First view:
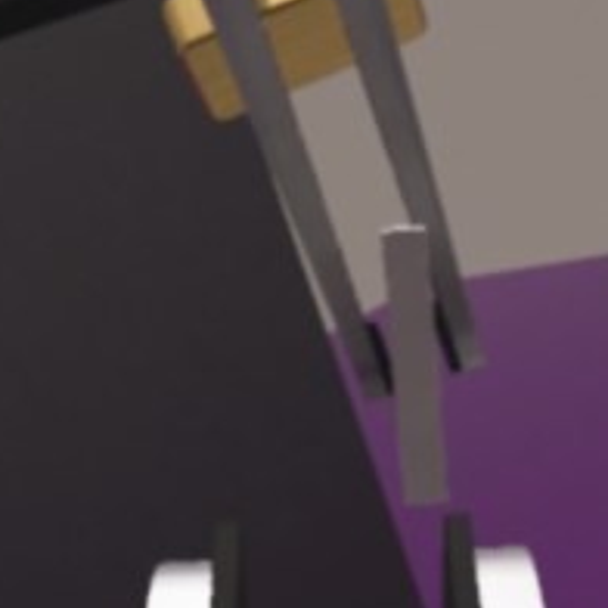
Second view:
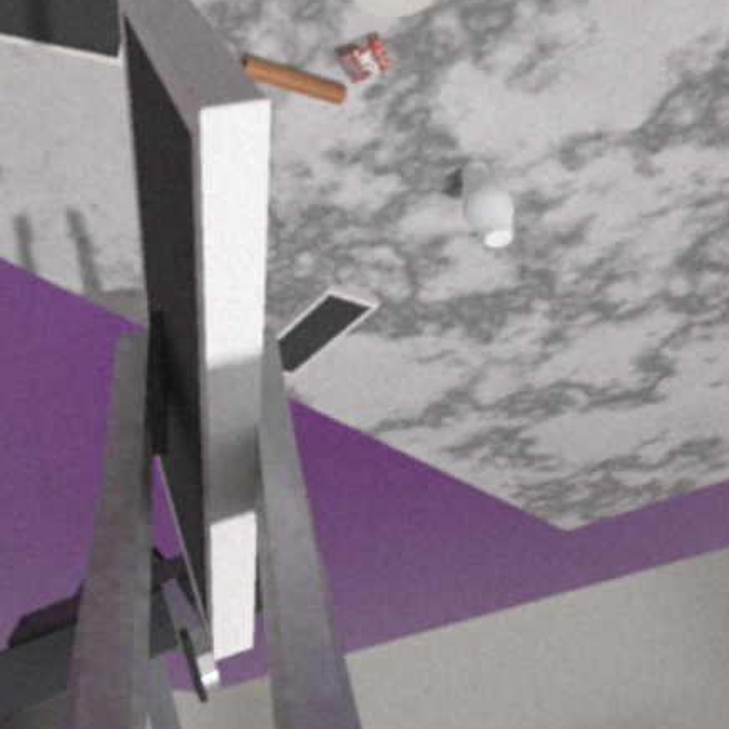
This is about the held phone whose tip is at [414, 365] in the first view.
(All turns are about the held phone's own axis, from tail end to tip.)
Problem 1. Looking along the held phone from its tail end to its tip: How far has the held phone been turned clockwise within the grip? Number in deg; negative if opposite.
-14
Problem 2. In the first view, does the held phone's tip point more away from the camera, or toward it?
Toward
